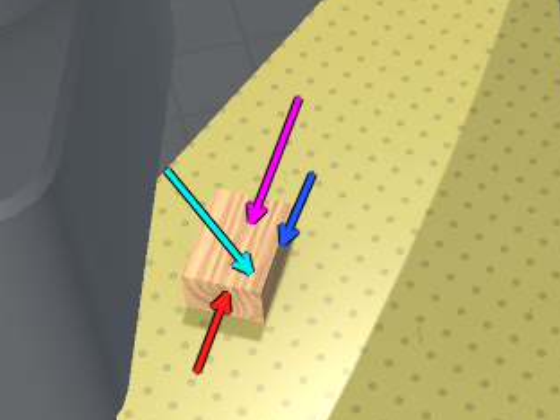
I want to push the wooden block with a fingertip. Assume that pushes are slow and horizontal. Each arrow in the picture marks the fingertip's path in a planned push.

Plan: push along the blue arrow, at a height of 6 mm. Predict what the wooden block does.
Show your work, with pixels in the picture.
The push goes from [312, 175] to [283, 242].
In the picture, it goes mostly down.
The center of mass is at [239, 254]. Projected to the push's height, it's at [240, 258].
The push's line passes right of the center of mass.
Pushing down, right of the center of mass, turns it clockwise.
Answer: It slides, and turns clockwise by about 25° (seen from above).
